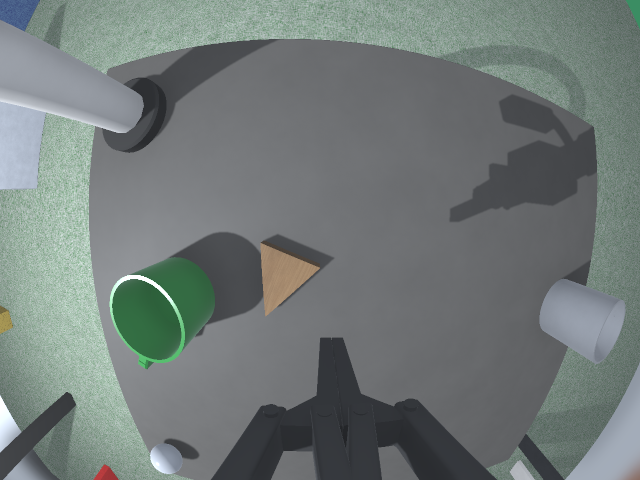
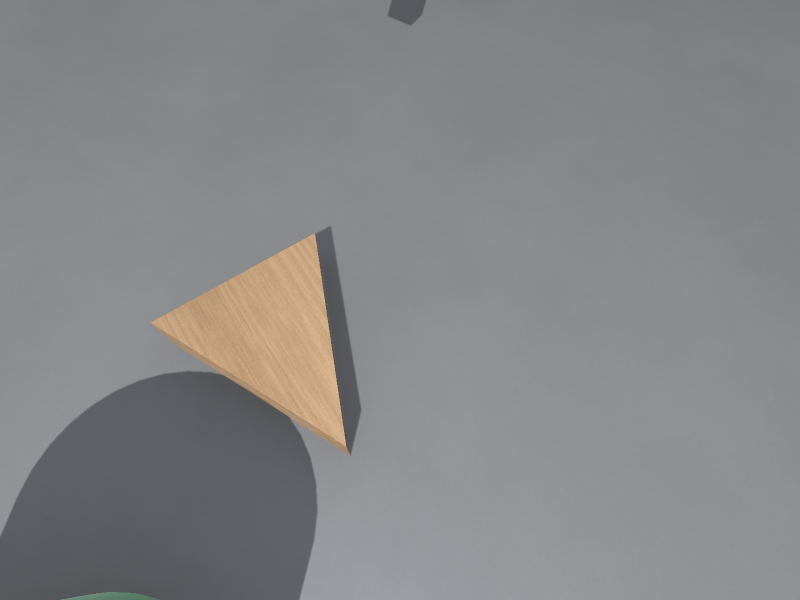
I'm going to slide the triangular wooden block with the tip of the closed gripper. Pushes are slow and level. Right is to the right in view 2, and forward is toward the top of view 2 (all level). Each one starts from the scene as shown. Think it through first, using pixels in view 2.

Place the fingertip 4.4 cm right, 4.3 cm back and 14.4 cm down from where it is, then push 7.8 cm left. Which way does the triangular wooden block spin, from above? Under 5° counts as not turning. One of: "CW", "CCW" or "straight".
Center of mass: (275, 337)
Path: (457, 360) to (223, 357)
Looking along the push, its line passes 0.7 cm left of the center of mass.
Pushing on the left turns it clockwise.
Answer: CW

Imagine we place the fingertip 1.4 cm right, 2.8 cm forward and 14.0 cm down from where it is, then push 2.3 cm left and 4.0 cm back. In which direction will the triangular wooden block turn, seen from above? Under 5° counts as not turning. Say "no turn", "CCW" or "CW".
Center of mass: (275, 337)
Path: (372, 182) to (305, 271)
Looking along the push, its line passes 0.4 cm right of the center of mass.
The fingertip meets that side 49° from head-on, so it slides along it, and the force ends up right of the center of mass.
That turns it counterclockwise.
Answer: CCW

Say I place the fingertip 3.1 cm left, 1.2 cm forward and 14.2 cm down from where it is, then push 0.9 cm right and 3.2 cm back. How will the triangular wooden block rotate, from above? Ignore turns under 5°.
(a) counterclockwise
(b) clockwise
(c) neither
Center of mass: (275, 337)
Path: (251, 218) to (265, 294)
The line of the push goes through the center of mass.
That leaves almost no lever to turn it.
Answer: c

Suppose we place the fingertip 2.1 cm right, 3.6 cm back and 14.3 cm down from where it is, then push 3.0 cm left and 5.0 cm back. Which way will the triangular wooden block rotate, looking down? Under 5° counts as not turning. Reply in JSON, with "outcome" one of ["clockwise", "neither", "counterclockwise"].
Center of mass: (275, 337)
Path: (388, 340) to (283, 501)
Looking along the push, its line passes 3.4 cm left of the center of mass.
Pushing on the left turns it clockwise.
Answer: {"outcome": "clockwise"}

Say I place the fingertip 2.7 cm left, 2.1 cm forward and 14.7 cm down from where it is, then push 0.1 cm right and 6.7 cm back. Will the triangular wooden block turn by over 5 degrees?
Center of mass: (275, 337)
Path: (269, 207) to (247, 372)
Looking along the push, its line passes 0.9 cm right of the center of mass.
Pushing on the right turns it counterclockwise.
Answer: Yes.
